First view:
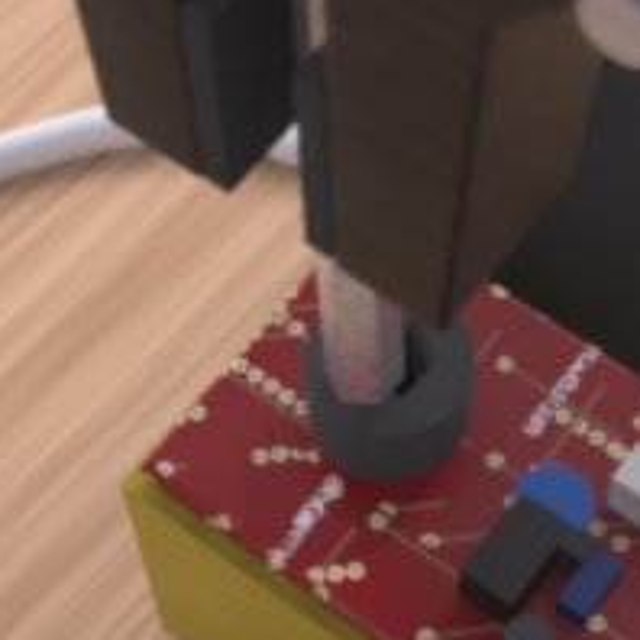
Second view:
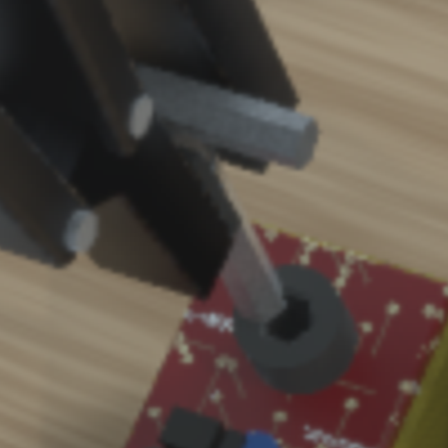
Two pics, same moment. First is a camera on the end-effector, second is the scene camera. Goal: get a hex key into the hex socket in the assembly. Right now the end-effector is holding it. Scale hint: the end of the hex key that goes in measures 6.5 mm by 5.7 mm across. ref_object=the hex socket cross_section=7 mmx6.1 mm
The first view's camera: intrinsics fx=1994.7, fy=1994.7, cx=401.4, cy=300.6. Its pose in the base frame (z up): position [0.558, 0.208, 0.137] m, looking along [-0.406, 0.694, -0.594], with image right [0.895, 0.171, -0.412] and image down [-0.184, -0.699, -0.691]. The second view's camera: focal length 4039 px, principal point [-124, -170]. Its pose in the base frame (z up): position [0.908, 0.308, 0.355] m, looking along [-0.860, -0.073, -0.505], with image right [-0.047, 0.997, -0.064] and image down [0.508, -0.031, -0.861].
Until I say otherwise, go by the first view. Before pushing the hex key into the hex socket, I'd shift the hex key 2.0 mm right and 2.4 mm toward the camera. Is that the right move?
Not yet. That move goes the wrong way. Swing the hex key's back end 3° toward the camera, pivoting on its tip. Shift the hex key 2.0 mm right and 2.4 mm away from the camera. Then guide it straight in.
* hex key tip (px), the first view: [364, 375]
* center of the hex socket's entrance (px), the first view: [388, 358]
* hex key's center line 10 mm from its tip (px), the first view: [361, 312]
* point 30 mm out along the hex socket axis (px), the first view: [387, 160]
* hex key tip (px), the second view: [262, 303]
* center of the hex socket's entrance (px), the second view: [286, 315]
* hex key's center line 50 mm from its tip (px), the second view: [171, 121]
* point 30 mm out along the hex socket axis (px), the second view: [225, 217]
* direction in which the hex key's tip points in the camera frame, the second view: [0.29, 0.53, 0.80]
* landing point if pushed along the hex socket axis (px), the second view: [265, 308]
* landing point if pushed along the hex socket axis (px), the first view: [365, 384]
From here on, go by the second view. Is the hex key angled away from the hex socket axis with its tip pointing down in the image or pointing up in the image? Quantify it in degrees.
down, 1°
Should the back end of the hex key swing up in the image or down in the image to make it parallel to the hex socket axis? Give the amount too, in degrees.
down, 1°
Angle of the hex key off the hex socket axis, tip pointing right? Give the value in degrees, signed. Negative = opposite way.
-2
